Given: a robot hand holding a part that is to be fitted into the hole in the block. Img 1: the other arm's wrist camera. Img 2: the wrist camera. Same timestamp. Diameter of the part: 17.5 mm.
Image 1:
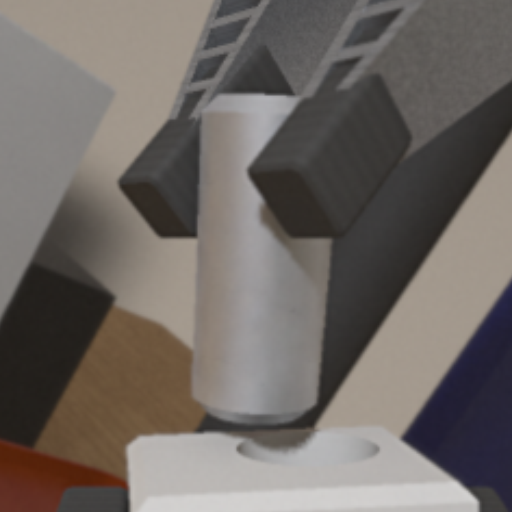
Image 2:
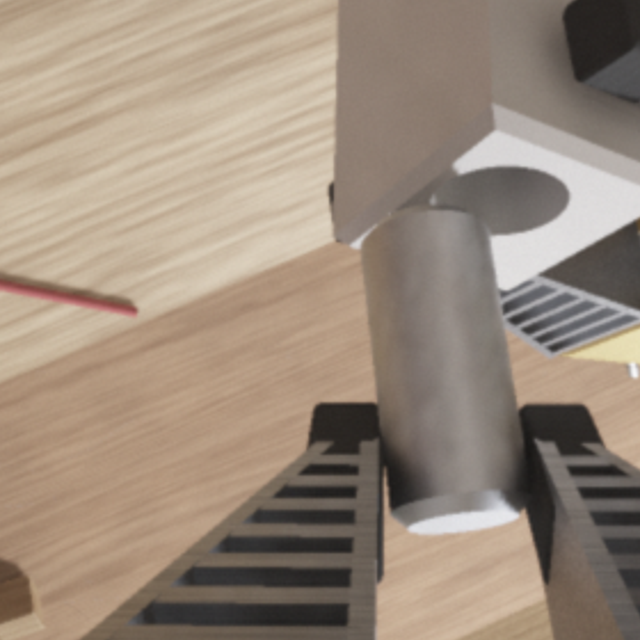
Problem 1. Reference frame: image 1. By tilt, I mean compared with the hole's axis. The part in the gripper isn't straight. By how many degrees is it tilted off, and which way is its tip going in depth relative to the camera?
5°, tip away from the camera
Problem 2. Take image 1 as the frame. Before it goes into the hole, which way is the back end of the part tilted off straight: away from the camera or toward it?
The back end is tilted 5° toward the camera.
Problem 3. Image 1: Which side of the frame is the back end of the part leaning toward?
Right
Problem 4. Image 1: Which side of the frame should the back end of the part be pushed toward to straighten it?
Left
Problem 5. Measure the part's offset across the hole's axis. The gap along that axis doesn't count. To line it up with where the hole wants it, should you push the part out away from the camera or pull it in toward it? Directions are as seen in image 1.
Pull in
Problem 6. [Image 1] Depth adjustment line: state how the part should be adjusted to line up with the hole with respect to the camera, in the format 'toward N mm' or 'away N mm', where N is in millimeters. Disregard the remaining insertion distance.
toward 7.4 mm
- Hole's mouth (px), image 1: (307, 447)
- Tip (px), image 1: (253, 409)
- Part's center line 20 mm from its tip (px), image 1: (262, 263)
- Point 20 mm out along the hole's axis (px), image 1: (309, 293)
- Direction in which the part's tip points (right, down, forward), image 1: [-0.05, 0.93, 0.37]
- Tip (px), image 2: (422, 229)
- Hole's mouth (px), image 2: (499, 203)
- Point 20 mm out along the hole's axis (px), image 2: (505, 341)
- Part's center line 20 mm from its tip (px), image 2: (442, 368)
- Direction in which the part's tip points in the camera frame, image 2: [-0.11, -0.95, 0.31]
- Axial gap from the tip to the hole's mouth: 3.7 mm
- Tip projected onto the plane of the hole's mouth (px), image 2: (422, 205)
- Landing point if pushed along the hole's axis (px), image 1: (253, 435)
